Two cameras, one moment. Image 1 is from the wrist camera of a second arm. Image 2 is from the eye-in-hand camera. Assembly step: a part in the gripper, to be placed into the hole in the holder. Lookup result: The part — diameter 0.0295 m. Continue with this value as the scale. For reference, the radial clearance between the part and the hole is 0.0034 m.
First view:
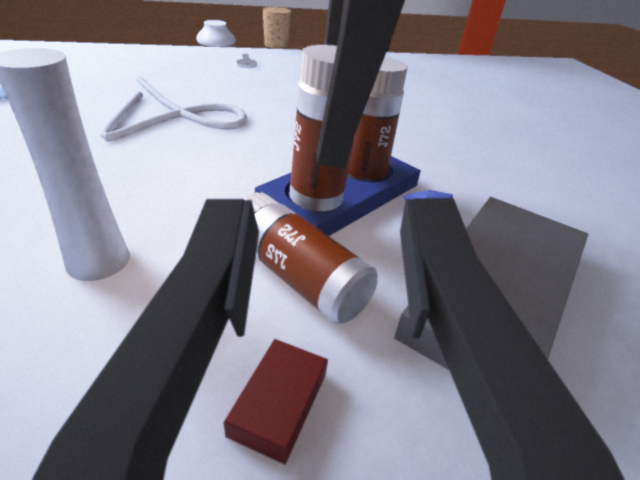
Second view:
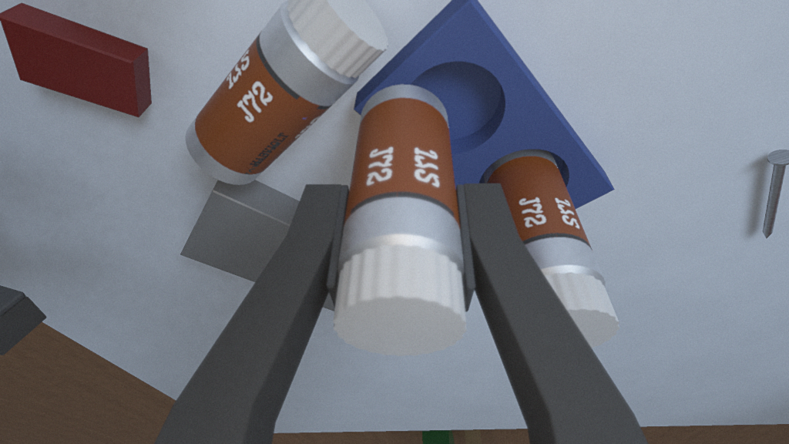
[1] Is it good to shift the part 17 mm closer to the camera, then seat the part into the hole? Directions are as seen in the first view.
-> No. That move goes the wrong way. Tilt the part's rear end 2° left, pivoting on its leading end. Shift the part 17 mm farther from the camera. Then slide it straight in.
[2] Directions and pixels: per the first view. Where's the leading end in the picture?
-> (316, 198)
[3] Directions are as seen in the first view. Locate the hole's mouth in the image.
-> (315, 191)
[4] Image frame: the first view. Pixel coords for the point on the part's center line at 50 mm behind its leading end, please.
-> (327, 110)
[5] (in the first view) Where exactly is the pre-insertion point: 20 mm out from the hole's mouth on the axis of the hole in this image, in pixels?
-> (317, 161)
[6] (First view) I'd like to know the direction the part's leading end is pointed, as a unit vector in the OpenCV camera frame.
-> [-0.11, 0.77, 0.62]
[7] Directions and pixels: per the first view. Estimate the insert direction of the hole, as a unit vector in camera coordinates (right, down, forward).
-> [-0.08, 0.78, 0.63]
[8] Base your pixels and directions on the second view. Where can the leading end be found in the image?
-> (404, 121)
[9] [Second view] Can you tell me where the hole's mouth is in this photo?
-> (452, 112)
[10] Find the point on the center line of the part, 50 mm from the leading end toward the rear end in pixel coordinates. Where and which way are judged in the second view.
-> (401, 235)
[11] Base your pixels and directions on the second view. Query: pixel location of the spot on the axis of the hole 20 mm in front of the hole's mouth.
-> (457, 146)
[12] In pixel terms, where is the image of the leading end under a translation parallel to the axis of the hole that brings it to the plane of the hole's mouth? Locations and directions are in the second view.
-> (404, 111)
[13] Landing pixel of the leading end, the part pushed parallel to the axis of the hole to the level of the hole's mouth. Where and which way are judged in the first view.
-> (315, 207)
